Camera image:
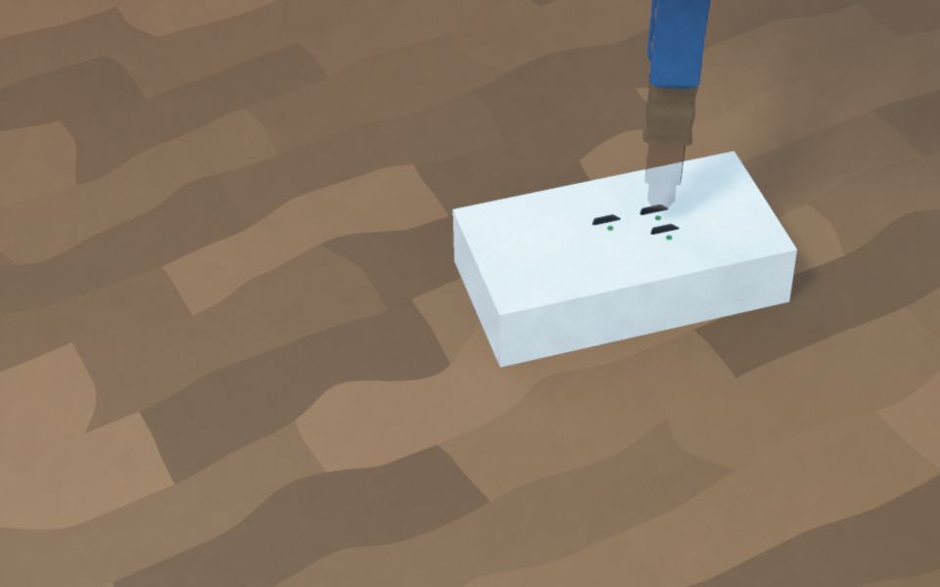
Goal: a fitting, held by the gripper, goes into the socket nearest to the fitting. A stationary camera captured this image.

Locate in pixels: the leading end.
(659, 207)

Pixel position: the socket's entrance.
(663, 228)

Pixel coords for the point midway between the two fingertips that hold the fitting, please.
(672, 73)

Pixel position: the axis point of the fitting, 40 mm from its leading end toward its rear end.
(671, 96)

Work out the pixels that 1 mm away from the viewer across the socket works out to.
2.2

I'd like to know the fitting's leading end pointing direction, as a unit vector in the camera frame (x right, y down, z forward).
[-0.02, 0.78, 0.63]

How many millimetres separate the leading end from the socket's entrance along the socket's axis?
7 mm

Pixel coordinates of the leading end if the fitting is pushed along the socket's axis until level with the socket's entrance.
(658, 225)

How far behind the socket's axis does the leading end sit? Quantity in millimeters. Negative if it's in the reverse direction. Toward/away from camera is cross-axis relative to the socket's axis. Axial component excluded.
1

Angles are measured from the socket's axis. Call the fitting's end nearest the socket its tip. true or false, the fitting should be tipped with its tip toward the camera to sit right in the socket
false

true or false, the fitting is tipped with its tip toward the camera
true

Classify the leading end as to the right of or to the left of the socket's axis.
Left

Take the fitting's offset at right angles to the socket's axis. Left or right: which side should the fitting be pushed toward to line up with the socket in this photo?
right

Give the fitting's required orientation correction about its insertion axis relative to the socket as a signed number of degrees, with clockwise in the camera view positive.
-21°

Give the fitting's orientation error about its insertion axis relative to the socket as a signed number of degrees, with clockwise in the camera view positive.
21°

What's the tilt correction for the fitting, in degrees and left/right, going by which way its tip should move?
2° right
